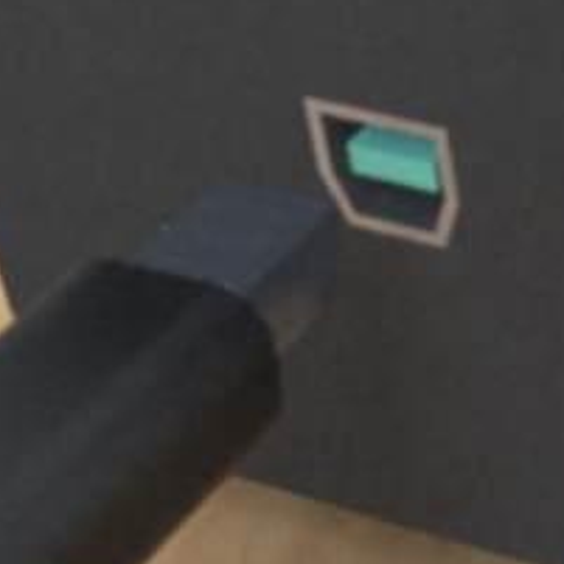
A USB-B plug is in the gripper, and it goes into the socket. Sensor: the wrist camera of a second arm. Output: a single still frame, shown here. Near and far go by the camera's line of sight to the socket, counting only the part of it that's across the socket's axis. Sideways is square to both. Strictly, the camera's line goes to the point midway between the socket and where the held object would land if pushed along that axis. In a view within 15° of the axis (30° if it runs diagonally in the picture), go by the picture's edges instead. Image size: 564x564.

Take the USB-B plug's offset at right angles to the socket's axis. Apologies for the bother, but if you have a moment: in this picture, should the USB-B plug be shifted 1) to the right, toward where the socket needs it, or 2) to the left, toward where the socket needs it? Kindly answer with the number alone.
1
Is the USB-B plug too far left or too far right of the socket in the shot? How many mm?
Left, 1.7 mm
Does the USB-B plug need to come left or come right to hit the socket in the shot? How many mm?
Right, 1.7 mm
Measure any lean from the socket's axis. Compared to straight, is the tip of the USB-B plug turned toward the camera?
No
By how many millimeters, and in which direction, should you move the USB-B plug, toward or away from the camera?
1.9 mm away from the camera
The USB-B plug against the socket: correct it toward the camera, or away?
away
